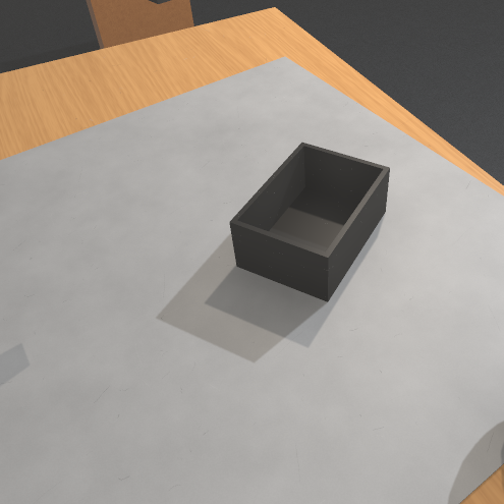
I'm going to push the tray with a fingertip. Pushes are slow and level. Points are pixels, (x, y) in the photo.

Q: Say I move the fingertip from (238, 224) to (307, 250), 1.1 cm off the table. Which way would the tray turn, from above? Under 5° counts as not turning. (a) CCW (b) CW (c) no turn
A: a
